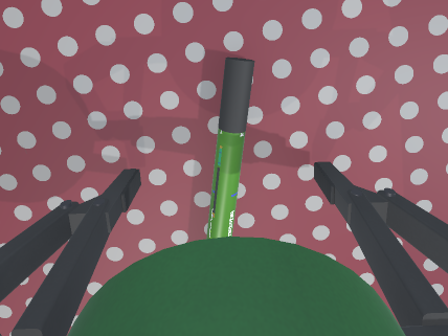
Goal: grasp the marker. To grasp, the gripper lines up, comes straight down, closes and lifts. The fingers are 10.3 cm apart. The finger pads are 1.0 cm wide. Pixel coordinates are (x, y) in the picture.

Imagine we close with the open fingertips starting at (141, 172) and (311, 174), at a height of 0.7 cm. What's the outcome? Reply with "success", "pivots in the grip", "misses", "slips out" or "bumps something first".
success
